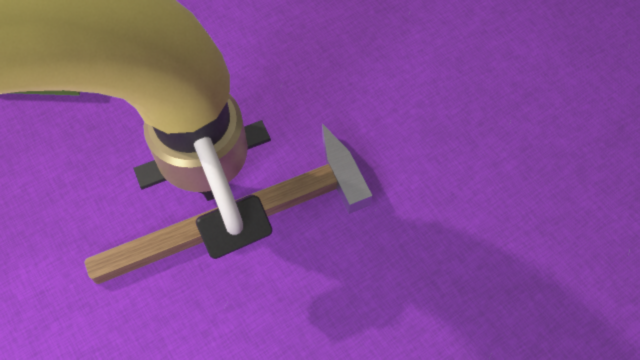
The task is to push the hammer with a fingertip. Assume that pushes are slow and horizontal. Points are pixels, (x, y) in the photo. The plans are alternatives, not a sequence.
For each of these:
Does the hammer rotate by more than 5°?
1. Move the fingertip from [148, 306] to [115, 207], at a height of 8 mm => Yes
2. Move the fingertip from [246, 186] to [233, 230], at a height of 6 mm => Yes
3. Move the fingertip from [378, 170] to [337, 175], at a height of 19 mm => No
